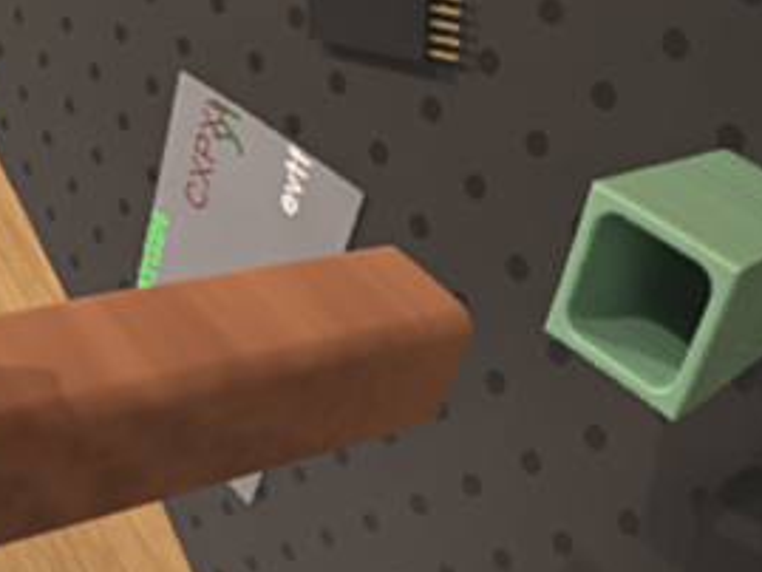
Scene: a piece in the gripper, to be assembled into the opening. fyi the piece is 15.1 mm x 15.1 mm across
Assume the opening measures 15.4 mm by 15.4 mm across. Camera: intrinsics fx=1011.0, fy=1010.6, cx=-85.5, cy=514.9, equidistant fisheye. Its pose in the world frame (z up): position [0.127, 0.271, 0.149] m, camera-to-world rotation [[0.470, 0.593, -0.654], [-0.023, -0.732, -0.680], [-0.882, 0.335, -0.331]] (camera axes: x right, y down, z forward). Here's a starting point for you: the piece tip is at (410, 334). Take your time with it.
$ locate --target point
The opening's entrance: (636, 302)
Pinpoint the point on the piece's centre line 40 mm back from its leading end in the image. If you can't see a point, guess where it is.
(86, 408)
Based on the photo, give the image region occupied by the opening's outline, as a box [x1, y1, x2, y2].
[560, 205, 718, 400]
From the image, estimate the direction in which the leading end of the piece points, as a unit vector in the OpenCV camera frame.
[0.94, -0.25, 0.25]
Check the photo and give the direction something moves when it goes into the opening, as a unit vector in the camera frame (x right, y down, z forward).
[0.88, -0.34, 0.33]
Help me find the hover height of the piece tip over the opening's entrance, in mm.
18 mm
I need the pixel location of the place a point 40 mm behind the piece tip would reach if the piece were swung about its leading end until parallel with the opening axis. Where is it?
(118, 446)
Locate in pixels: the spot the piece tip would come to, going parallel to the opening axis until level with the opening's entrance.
(499, 299)
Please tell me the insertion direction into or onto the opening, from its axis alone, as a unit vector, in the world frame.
[0.00, 0.00, -1.00]
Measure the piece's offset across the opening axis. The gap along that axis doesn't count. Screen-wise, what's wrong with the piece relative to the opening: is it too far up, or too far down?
It's too far up on the screen.
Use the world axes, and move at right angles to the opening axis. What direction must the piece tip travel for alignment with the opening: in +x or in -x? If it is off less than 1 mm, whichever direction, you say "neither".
+x
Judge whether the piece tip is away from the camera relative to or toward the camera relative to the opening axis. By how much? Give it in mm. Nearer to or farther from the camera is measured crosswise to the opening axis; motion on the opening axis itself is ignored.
away, 18 mm
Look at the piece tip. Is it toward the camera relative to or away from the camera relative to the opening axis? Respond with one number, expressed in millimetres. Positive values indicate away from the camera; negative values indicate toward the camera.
18
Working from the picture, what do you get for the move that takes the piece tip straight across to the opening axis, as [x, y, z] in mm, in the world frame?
[16.4, 9.3, 0.0]
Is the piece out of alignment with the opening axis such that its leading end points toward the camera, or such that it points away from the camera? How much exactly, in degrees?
toward, 5 deg
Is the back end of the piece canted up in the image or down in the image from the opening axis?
up
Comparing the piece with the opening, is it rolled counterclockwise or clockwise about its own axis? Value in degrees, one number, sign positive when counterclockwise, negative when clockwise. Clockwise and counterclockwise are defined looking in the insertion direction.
-4
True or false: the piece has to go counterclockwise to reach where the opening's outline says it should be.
True.
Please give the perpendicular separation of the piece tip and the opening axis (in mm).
19 mm
